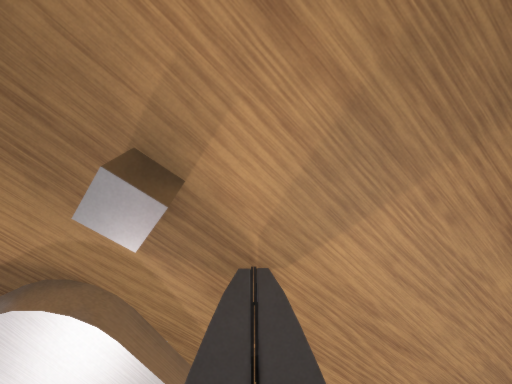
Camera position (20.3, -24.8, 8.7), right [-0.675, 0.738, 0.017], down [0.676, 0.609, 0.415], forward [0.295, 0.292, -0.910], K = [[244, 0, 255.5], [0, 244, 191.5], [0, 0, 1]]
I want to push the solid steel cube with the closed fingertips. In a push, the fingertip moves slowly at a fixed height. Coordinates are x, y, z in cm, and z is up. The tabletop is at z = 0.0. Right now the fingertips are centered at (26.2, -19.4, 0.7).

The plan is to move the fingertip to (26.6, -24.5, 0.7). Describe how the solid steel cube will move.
It slides, and turns clockwise by about 50° (seen from above).

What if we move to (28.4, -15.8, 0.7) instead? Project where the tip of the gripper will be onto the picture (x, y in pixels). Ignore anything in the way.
(276, 342)

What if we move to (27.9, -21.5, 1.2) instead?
(186, 289)

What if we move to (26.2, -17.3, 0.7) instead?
(286, 304)
